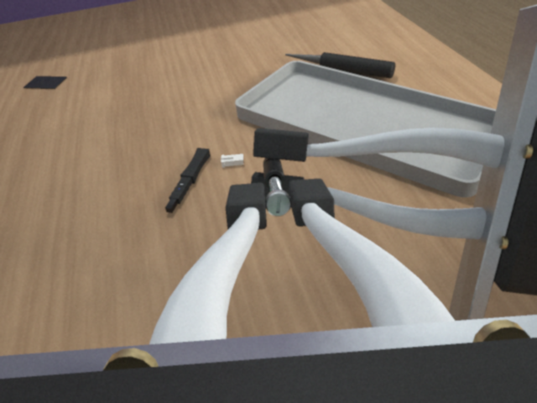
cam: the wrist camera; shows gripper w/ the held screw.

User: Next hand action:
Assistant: It's lined up and straight, so guide it straight in.
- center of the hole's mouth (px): (274, 180)
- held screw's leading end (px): (274, 182)
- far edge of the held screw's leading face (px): (275, 187)
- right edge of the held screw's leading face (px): (280, 181)
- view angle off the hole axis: 16°
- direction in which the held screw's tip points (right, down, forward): [-0.03, -0.29, 0.96]
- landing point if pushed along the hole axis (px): (274, 180)
